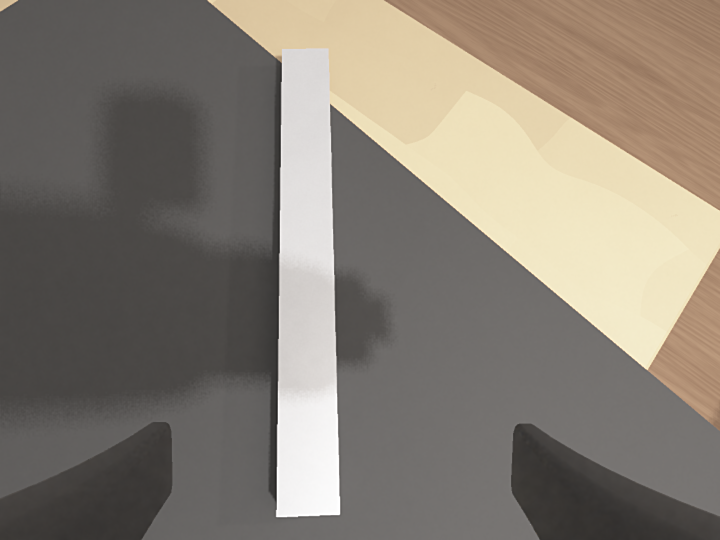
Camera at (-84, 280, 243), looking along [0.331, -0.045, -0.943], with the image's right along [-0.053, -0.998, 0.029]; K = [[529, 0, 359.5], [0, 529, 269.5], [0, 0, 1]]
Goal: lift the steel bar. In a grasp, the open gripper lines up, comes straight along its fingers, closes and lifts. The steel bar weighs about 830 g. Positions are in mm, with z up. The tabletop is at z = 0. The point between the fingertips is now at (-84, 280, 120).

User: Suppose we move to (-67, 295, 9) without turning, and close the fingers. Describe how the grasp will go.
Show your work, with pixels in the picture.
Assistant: Open fingertips: (219, 414) and (393, 415)
Their height above the table: 9 mm
Way in: clear.
The fingers overlap it by 16 mm from their tips.
Width at the pads: 24 mm
Once gripped, the pads press on it head-on.
Weight: about 830 g
Center of mass: (307, 254)
That's more twist than the pads can resist.
Answer: It swings in the fingers, since they grip too far from its center of mass.

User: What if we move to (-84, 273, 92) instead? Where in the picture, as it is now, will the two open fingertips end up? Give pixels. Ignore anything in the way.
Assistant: (231, 455) and (506, 456)

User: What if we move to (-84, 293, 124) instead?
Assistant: (102, 461) and (455, 462)

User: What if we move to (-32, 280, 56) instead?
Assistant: (235, 303) and (438, 305)
